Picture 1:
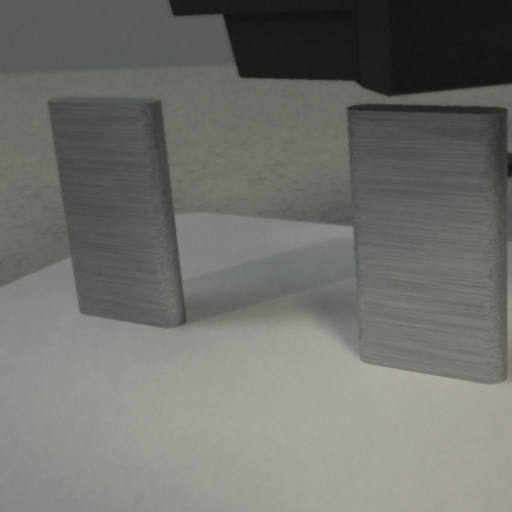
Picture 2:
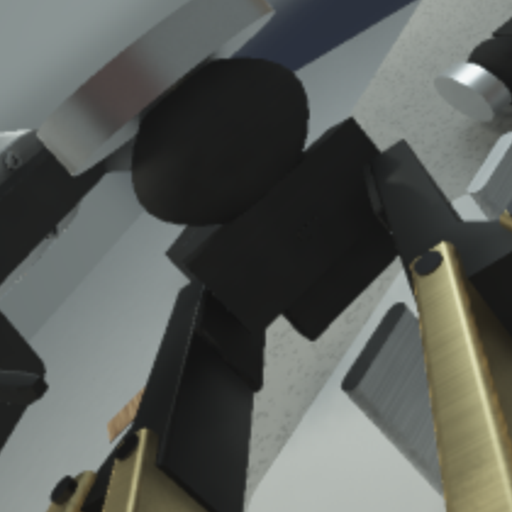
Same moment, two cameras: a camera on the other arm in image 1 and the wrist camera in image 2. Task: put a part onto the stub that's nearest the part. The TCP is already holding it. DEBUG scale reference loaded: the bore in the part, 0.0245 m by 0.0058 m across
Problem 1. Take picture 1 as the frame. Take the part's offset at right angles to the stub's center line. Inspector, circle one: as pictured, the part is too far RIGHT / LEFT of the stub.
Left
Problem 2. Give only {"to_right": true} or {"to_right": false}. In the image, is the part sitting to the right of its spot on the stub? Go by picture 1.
{"to_right": false}
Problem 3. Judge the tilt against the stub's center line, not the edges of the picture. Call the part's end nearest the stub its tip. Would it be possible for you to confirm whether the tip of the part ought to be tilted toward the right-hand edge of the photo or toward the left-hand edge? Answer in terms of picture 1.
It ought to be tilted toward the left-hand edge.
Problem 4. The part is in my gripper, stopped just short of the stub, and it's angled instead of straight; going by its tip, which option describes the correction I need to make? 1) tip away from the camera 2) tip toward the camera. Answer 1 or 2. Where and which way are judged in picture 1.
2
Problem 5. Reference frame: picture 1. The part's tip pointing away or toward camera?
away
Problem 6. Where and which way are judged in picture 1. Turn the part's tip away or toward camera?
toward
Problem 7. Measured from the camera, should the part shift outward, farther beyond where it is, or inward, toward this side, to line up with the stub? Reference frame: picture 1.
Outward
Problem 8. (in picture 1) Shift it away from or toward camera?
Away
